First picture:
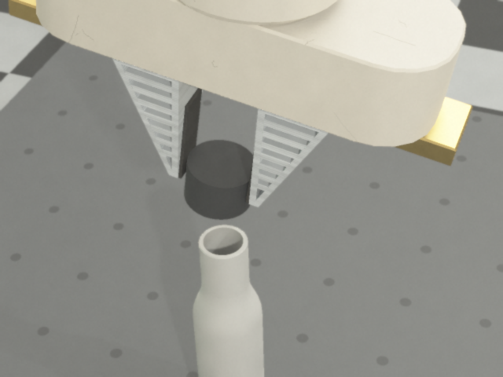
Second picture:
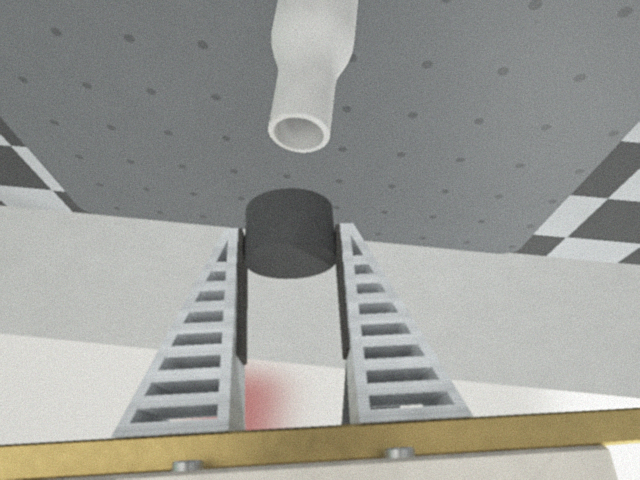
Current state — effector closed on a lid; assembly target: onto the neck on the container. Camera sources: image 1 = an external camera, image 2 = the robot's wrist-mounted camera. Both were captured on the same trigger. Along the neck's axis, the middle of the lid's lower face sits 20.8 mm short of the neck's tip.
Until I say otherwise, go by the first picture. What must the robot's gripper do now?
Swing the lid's back end 7.9° left and 4.1° away from the camera, pivoting on its leading end. Shift the lid 0.7 mm right and 2.0 mm away from the camera. Then guide it straight on.
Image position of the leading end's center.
[217, 195]
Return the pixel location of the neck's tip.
[223, 241]
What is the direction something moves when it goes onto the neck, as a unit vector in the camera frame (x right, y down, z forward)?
[0.02, 0.76, 0.65]
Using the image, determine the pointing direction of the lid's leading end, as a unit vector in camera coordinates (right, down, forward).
[-0.12, 0.71, 0.69]
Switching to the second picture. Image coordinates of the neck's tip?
[298, 134]
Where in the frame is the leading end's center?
[289, 210]
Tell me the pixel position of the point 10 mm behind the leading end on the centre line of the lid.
[290, 248]
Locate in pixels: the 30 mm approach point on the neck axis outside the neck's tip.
[283, 241]
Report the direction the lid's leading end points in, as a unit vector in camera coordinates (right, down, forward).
[-0.06, -0.90, 0.43]
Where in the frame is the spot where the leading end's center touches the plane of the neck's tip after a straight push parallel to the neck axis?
[299, 139]
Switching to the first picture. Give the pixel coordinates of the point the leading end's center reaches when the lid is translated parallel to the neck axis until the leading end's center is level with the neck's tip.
[221, 245]
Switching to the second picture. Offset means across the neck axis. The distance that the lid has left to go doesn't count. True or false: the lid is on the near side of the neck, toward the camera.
False
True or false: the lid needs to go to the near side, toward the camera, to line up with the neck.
True
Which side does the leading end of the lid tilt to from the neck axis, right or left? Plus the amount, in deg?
8.9° left
